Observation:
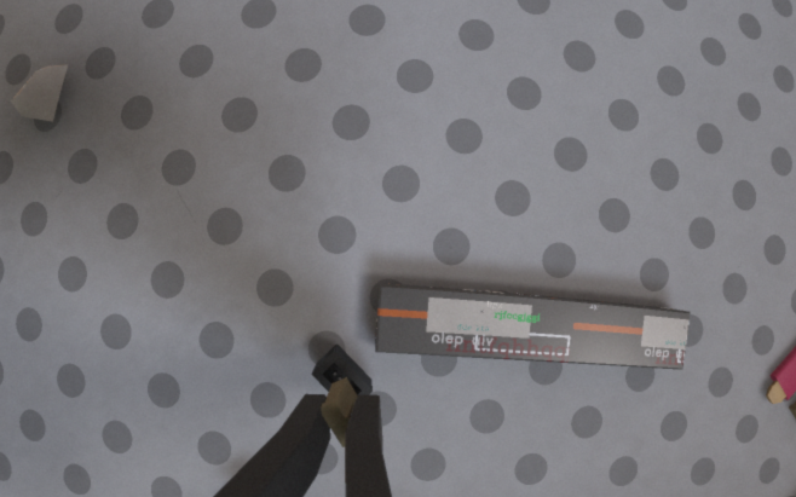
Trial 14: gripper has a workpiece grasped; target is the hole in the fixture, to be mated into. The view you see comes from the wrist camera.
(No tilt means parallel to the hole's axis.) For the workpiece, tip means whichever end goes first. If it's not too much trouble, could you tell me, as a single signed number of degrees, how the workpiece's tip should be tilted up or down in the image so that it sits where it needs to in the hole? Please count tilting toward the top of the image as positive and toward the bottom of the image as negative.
-15°
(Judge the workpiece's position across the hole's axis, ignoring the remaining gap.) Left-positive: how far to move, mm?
2.2 mm
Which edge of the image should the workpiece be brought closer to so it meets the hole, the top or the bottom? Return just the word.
top
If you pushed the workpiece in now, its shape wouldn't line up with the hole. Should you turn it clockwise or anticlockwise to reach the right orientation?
Turn it anticlockwise.
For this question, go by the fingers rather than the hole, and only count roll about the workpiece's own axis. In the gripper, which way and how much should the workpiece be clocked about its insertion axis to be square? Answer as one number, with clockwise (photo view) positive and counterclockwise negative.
25°
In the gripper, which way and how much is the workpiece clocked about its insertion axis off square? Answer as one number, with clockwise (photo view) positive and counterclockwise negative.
-25°
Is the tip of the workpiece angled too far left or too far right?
Too far right
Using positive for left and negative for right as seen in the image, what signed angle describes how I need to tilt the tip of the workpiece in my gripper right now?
9°
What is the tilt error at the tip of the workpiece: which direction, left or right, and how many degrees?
Right, 9°
